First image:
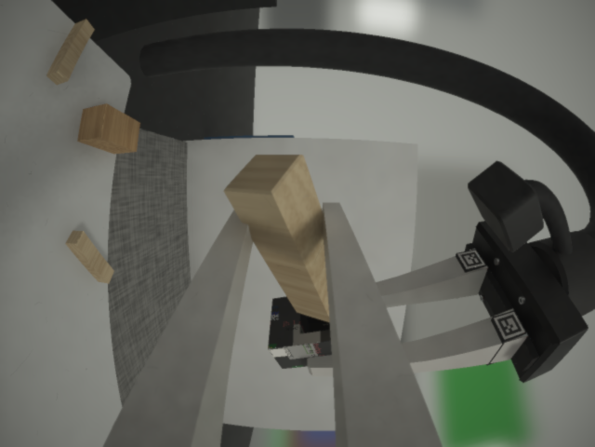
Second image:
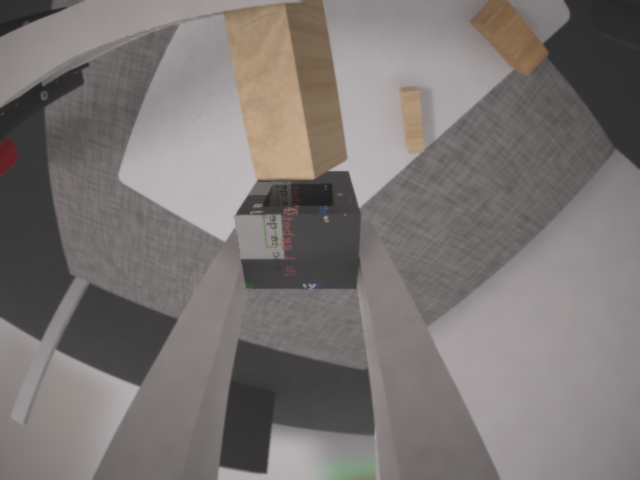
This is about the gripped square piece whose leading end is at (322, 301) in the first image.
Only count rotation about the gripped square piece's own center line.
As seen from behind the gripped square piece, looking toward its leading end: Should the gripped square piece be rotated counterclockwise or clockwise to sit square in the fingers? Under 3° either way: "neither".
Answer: counterclockwise
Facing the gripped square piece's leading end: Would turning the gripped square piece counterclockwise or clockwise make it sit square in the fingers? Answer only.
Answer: clockwise
